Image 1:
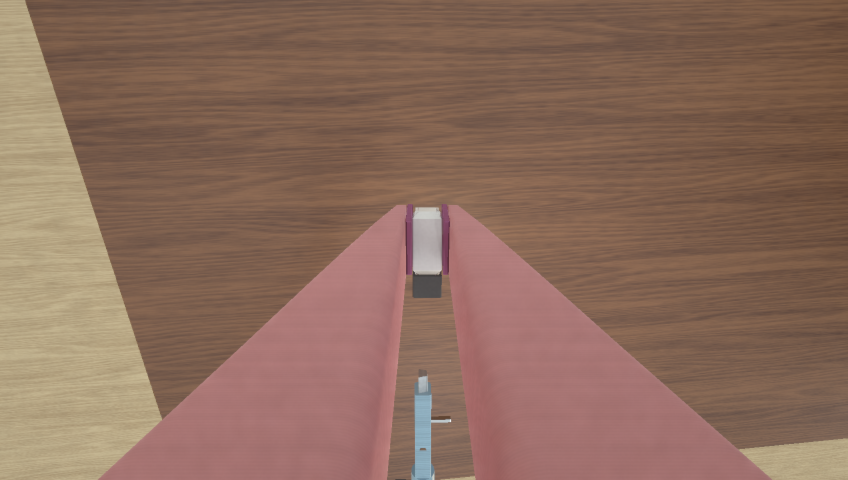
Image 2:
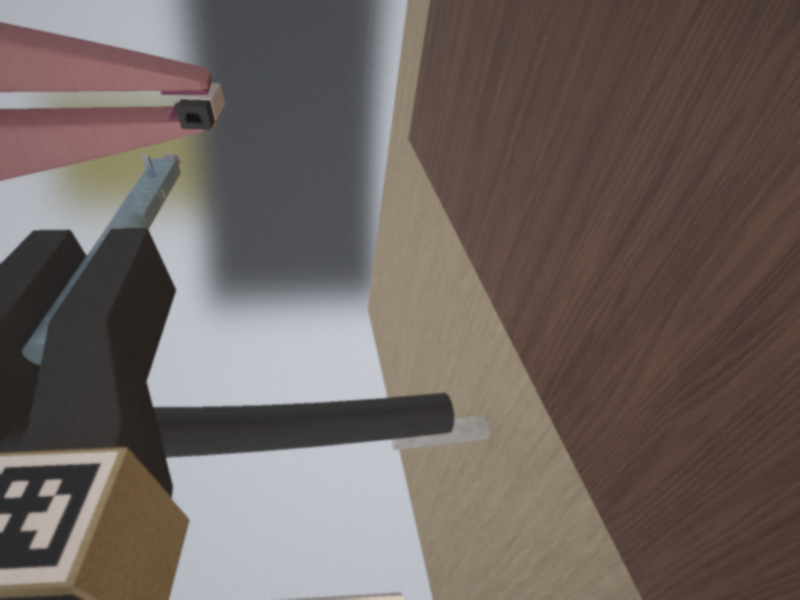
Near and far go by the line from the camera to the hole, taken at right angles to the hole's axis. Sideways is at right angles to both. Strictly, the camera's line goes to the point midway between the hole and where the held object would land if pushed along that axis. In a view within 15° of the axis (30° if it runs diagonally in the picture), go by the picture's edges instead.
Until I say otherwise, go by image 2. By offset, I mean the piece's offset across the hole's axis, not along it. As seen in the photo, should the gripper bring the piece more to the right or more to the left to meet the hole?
It should bring it more to the left.
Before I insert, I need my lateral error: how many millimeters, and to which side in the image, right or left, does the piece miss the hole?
1 mm, right
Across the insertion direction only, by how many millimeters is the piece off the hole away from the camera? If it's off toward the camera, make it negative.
+1 mm
